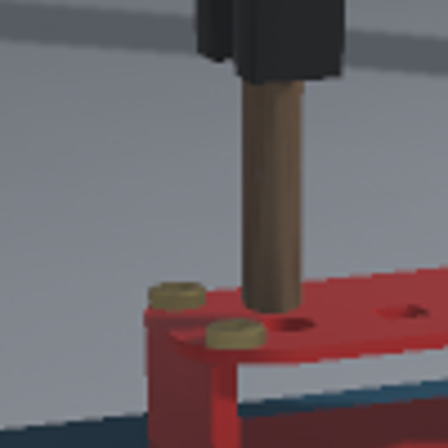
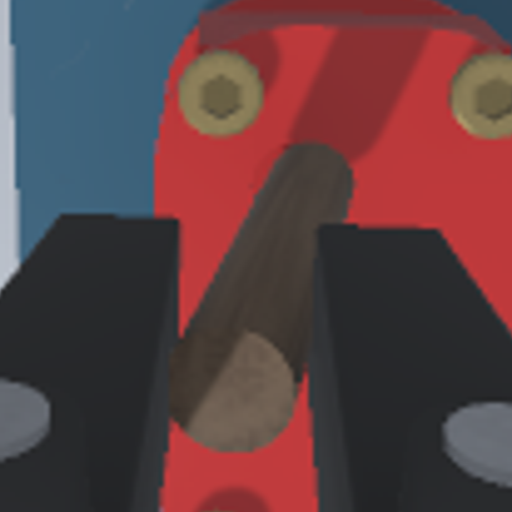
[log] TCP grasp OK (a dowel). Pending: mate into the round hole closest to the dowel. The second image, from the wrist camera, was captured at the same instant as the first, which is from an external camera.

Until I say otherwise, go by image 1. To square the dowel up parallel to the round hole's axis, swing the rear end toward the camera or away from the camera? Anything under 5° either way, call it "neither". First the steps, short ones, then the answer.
If it were straight, the dowel would be seen about 77° from end-on
It's seen about 67° from end-on
Its rear end leans 77 - 67 = 10° toward the camera, so its tip points away from the camera
So: away
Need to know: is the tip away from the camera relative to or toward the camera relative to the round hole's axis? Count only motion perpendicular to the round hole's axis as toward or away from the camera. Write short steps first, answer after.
Image 1: tip at [272, 302], round hole at [284, 324]
Image 2: tip at [311, 183], round hole at [295, 184]
Let g be the gap along the axis, d the offset away from image 1's camera, and s the offset to the right in image 1
s ≈ -1.3 mm
In image 1 it looks 2.6 mm out along the axis: 0.97 g + 0.22 d = 2.6
In image 2 it looks 1.3 mm across the axis (right is positive): 0.86 d - 0.51 s = 1.3
Solving: g = 2.5 mm, d = 0.7 mm
So: away
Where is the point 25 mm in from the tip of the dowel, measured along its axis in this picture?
[273, 99]
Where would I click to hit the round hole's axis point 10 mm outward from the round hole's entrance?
[282, 239]
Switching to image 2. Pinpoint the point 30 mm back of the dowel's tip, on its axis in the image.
[255, 324]
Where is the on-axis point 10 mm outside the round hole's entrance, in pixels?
[303, 226]
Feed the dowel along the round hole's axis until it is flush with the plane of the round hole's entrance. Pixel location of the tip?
[309, 173]
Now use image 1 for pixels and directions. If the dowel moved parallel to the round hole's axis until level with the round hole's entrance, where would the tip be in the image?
[273, 323]
